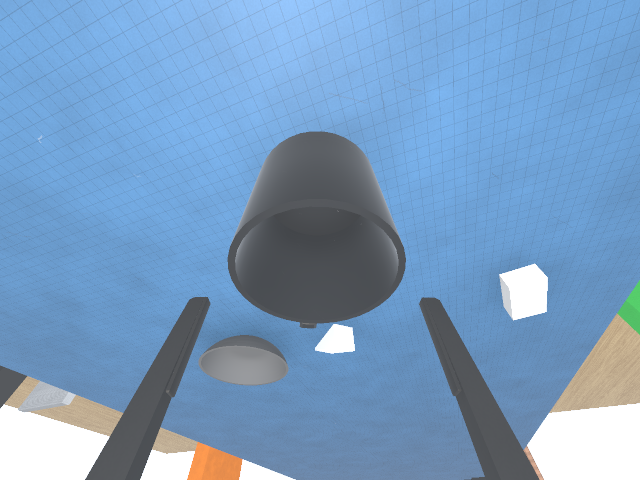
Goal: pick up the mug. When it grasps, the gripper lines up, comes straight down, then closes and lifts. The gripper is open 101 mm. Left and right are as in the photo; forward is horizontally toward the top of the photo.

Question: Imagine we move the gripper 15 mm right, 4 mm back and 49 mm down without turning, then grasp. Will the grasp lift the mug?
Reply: No.
